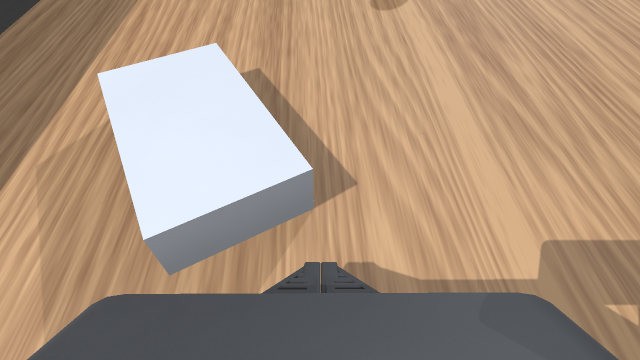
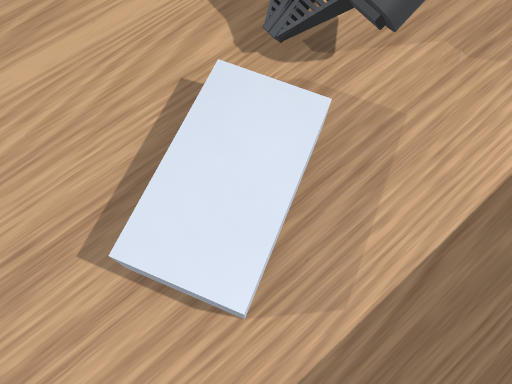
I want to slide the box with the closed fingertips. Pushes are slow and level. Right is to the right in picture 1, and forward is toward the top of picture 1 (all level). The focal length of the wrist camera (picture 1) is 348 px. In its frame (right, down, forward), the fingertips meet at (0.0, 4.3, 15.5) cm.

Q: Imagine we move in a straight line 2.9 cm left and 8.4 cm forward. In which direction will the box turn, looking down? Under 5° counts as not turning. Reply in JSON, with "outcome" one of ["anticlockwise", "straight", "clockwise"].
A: {"outcome": "anticlockwise"}
